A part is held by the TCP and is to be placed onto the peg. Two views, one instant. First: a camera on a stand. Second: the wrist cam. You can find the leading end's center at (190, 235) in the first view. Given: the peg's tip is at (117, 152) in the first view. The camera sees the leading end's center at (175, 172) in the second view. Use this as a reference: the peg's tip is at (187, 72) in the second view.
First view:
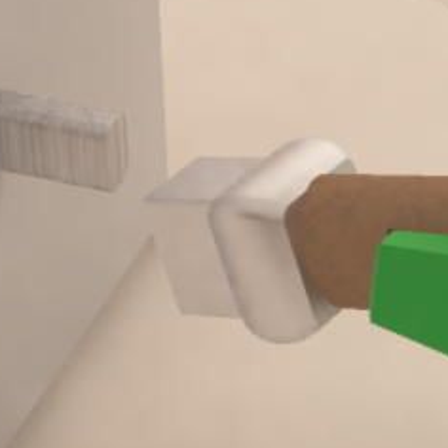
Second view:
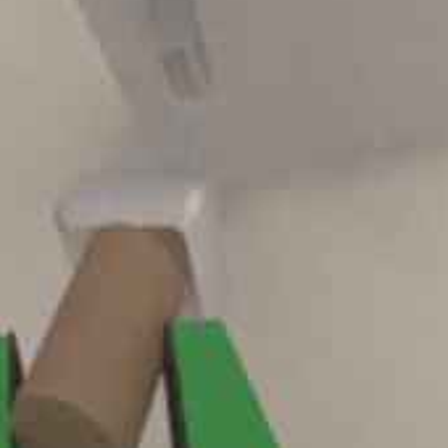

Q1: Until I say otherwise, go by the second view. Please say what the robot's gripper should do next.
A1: Tilt the part's back end 17° to the right and 19° away from the viewer, pivoting on its leading end. Roll it 4° anticlockwise, as seen from its back end. Shift the part 5.0 mm to the right and 8.5 mm toward the viewer. Then guide it straight on.
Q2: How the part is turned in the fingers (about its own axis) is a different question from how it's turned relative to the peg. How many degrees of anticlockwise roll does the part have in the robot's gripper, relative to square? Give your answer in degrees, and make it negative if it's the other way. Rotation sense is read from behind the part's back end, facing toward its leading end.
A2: 12
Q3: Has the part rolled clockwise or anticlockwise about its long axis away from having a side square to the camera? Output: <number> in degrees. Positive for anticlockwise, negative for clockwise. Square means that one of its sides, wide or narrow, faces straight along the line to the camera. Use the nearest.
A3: 28
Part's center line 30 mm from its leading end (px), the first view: (351, 242)
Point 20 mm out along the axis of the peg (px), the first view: (243, 177)
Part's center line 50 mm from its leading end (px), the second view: (86, 406)
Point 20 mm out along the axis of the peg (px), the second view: (205, 162)
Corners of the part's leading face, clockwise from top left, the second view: (118, 124), (209, 118), (228, 220), (144, 222)
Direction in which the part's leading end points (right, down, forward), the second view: [0.30, -0.68, 0.67]
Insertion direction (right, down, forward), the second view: [-0.06, -0.86, 0.51]
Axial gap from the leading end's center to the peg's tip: 13.8 mm
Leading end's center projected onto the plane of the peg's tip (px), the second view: (164, 112)
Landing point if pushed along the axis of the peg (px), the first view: (104, 217)
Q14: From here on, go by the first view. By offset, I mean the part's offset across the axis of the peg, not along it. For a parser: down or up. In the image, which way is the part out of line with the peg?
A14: down
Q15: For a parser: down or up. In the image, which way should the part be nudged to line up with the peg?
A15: up
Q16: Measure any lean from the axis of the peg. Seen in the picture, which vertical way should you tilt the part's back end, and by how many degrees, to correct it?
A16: Down, 7°
